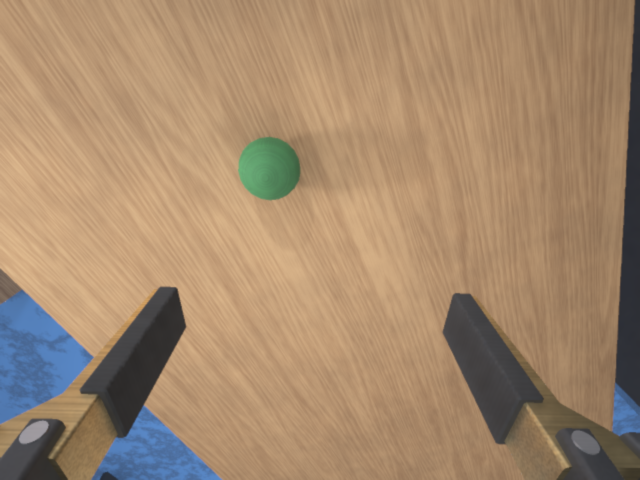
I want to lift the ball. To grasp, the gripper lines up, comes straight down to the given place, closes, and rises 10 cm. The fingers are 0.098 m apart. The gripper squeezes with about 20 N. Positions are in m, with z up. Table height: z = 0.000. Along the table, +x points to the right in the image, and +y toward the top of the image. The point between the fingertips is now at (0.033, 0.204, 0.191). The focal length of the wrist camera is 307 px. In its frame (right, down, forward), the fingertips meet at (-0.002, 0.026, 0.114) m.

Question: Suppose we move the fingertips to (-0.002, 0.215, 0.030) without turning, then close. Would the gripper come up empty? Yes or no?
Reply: No
